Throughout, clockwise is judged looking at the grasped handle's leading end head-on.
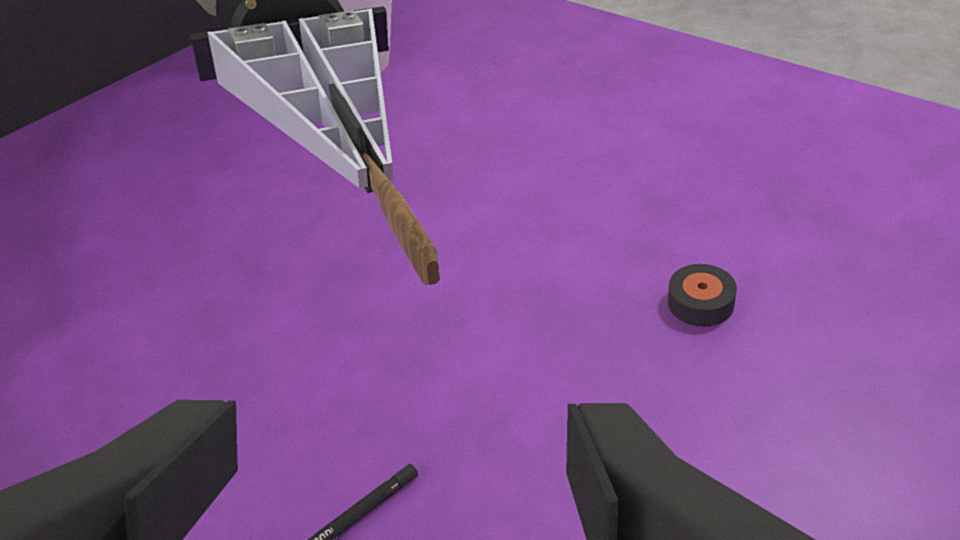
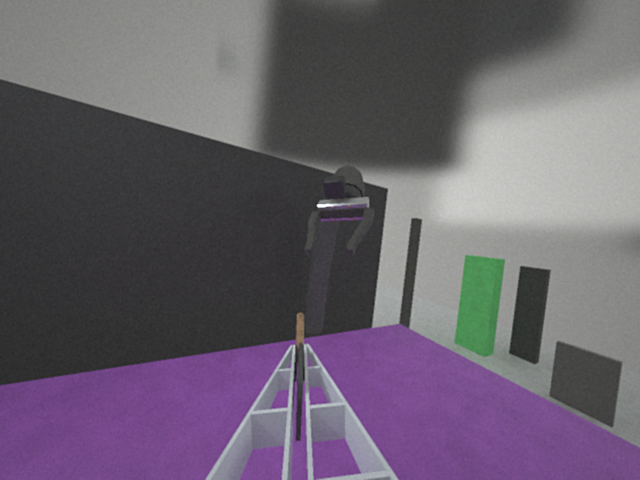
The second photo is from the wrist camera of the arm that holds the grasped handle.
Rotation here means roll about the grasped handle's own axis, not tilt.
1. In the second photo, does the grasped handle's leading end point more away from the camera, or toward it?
Away

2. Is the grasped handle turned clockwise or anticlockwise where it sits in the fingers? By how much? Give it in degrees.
4° anticlockwise
